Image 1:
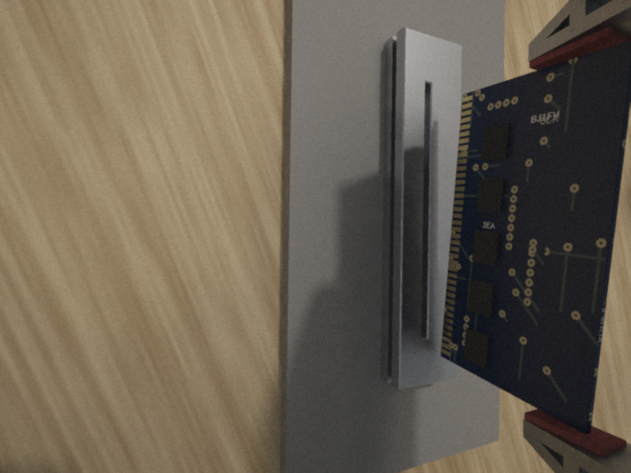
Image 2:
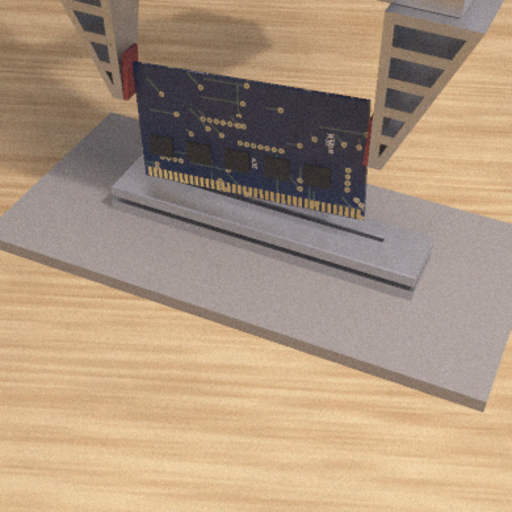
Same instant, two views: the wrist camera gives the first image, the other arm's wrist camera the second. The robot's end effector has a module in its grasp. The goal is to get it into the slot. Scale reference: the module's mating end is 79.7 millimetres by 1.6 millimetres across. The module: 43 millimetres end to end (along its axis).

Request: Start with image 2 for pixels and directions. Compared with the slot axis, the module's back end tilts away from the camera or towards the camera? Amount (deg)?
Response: away, 2°
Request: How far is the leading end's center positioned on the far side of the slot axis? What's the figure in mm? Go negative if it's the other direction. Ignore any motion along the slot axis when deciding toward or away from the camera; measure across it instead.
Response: -2.6
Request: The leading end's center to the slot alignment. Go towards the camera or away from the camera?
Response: away
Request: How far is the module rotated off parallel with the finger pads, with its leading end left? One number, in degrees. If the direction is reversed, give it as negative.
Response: -5
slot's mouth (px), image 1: (426, 210)
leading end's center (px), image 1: (452, 229)
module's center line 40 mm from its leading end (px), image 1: (597, 244)
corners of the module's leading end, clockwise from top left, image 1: (461, 100), (465, 101), (444, 349), (440, 350)
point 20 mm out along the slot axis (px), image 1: (479, 205)
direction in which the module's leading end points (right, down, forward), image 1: [-0.41, -0.10, 0.91]
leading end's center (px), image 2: (251, 196)
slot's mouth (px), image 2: (271, 206)
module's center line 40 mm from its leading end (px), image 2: (246, 87)
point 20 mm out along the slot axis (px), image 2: (275, 157)
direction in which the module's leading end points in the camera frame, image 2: [0.05, 0.76, 0.65]
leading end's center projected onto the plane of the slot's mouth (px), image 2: (250, 210)
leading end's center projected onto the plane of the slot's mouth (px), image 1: (438, 229)
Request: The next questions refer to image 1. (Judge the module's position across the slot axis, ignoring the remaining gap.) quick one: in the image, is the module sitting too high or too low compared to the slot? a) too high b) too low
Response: b
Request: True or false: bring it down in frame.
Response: False
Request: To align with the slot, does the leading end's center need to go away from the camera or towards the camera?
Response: towards
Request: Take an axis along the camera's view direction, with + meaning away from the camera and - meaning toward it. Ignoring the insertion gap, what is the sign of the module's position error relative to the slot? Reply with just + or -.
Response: +
